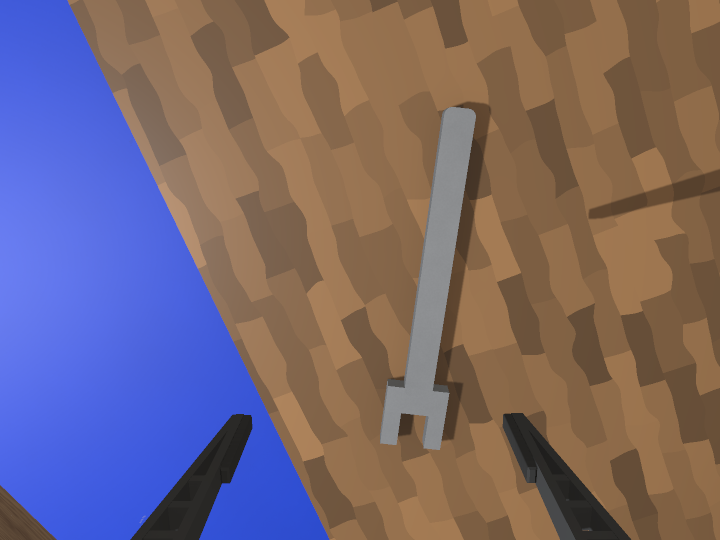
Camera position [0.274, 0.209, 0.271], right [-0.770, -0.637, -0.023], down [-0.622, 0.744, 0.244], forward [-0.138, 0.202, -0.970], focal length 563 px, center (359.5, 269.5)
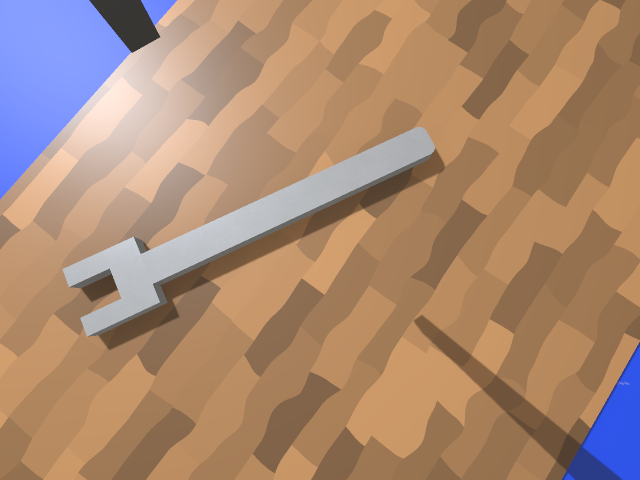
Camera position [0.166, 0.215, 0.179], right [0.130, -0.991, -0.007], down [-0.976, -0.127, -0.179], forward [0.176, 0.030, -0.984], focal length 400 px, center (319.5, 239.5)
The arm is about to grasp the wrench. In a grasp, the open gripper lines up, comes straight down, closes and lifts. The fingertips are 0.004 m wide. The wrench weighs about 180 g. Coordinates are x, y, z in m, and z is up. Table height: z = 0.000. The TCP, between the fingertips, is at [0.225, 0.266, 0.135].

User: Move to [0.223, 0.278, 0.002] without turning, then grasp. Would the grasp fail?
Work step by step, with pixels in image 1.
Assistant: Open fingertips: [297, 306] and [431, 305]
Their height above the table: 0.002 m
Way in: a finger hits the wrench at [433, 312].
Answer: Yes.
